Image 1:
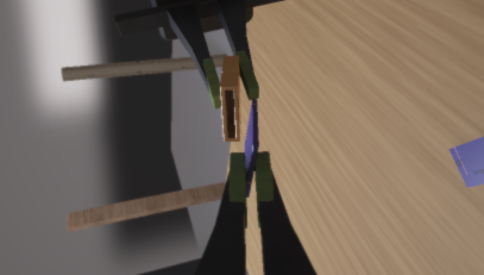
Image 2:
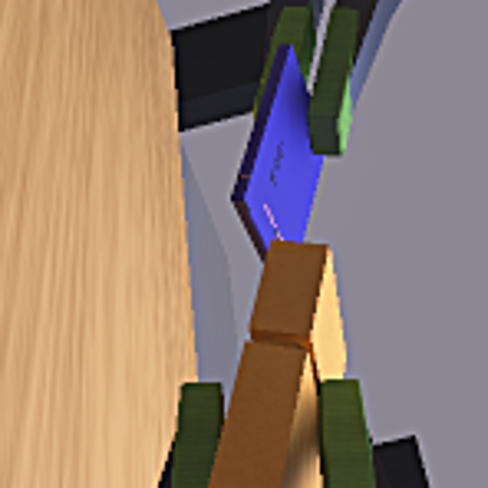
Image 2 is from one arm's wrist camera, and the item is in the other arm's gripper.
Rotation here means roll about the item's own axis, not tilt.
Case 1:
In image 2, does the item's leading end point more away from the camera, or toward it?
toward
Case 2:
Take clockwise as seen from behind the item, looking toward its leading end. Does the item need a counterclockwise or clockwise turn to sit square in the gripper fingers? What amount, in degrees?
counterclockwise, 10°
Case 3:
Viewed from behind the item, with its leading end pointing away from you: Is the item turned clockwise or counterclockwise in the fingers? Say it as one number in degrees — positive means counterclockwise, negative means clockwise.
-10
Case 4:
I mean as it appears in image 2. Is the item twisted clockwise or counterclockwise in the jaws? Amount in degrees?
counterclockwise, 10°
